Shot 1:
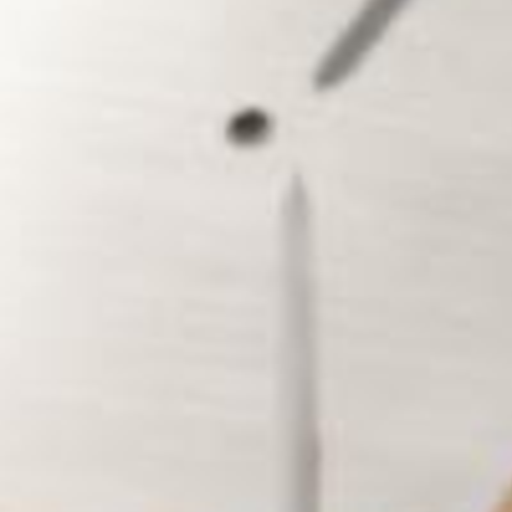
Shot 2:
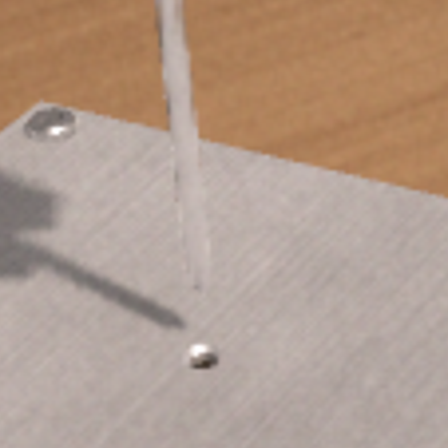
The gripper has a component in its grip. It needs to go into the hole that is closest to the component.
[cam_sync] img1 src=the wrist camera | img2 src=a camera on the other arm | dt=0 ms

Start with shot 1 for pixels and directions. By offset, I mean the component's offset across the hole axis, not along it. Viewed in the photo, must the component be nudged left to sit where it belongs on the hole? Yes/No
Yes

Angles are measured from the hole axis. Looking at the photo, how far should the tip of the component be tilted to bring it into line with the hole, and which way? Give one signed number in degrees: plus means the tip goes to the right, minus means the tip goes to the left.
-8°

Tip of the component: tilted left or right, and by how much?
Right by 8°
